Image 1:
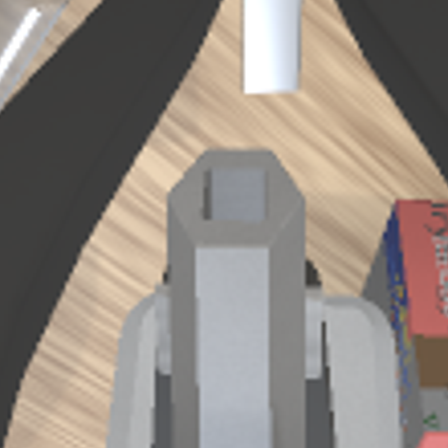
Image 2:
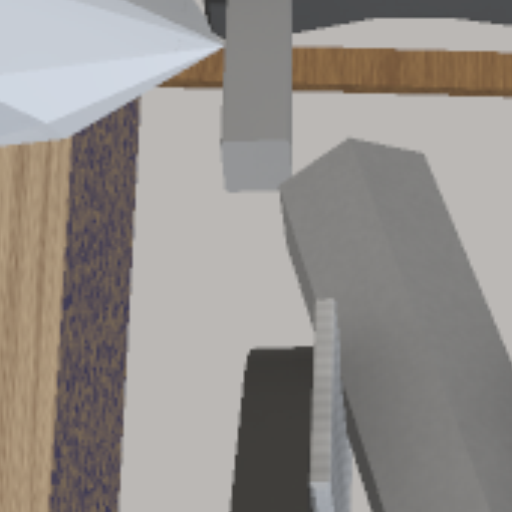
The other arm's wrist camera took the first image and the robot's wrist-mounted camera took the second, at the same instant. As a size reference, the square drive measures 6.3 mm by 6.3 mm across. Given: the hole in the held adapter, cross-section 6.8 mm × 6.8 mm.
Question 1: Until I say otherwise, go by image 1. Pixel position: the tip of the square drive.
(270, 65)
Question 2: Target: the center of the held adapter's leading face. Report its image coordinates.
(235, 194)
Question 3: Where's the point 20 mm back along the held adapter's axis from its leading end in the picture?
(237, 346)
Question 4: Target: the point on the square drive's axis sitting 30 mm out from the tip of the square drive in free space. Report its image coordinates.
(267, 235)
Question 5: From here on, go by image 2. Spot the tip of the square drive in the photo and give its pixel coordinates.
(257, 166)
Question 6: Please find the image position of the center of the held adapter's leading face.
(353, 197)
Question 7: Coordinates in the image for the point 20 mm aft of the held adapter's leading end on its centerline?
(415, 366)
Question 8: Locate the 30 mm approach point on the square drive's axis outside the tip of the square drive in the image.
(251, 419)
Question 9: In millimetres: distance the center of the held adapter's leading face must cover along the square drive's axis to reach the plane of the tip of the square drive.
9 mm
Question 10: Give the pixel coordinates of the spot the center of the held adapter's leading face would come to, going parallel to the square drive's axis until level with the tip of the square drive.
(351, 132)
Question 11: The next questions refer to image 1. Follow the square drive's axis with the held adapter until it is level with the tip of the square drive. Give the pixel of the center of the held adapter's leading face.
(235, 141)
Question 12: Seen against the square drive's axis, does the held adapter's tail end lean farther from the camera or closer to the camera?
closer
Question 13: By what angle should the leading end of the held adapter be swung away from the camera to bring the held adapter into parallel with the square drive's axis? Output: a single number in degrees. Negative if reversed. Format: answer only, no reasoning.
-13
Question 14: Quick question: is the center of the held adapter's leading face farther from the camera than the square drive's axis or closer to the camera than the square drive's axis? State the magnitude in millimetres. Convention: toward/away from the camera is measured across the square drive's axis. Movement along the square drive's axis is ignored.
9 mm closer
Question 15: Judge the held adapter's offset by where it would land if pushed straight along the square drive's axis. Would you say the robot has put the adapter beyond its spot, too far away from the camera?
No
